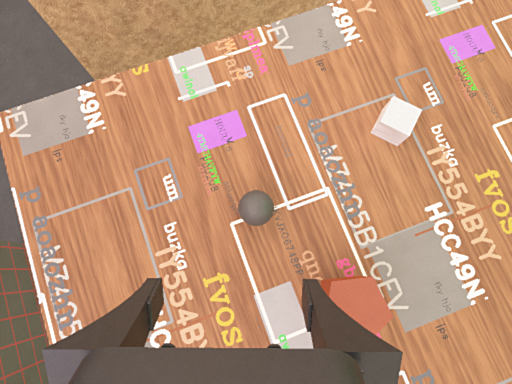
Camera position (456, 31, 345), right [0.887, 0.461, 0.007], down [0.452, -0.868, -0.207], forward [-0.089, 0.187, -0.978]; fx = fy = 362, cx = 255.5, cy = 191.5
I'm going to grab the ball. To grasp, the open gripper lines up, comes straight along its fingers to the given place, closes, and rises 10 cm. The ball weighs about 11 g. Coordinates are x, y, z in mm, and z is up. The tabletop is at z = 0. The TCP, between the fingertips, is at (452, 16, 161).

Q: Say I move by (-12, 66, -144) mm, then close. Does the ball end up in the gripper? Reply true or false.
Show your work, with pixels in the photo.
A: Open fingertips: (227, 208) and (301, 209)
Their height above the table: 17 mm
Way in: clear.
The fingers overlap it by 15 mm from their tips.
Width at the pads: 32 mm
Once gripped, the pads press on it about 5° from head-on.
Weight: about 11 g
Center of mass: (256, 208)
The pads can hold that.
Answer: true
